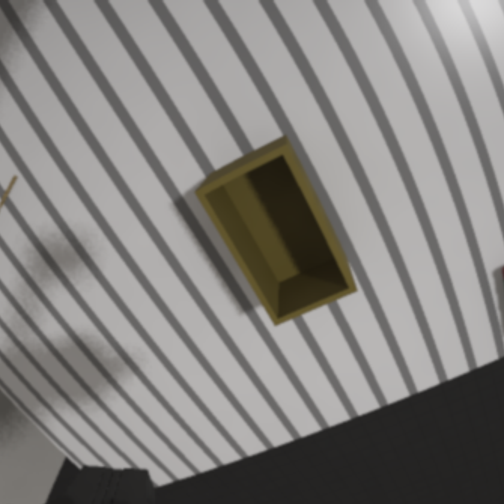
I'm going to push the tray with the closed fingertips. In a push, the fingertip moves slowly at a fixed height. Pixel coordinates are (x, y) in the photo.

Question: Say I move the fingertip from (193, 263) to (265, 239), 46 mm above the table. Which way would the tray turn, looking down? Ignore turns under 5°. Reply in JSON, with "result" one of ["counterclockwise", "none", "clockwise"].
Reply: {"result": "none"}
